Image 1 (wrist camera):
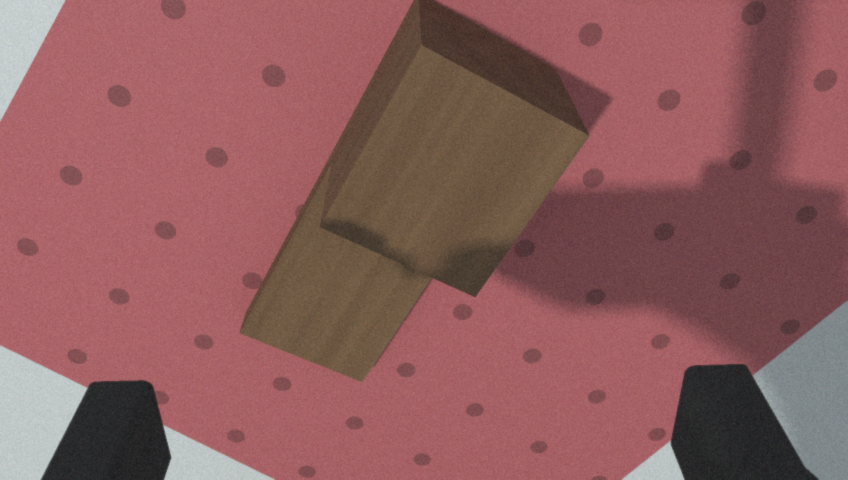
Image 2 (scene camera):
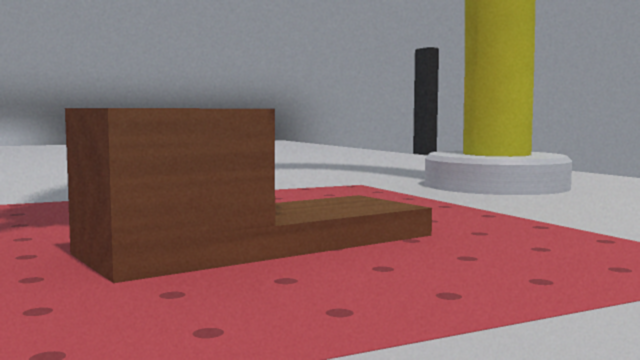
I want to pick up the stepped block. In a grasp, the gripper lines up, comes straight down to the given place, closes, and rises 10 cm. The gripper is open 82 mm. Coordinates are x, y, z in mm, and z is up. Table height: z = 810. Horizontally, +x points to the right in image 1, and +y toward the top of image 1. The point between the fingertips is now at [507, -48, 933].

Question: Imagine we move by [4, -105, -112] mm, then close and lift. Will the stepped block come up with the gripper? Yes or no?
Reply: No
